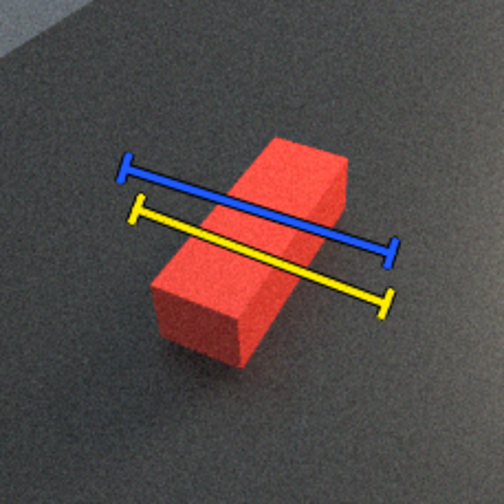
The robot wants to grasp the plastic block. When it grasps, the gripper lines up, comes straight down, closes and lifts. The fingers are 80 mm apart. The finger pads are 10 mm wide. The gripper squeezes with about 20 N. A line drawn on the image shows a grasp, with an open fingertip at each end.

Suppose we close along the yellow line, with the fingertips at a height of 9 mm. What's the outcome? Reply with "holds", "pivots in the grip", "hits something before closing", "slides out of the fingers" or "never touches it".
holds
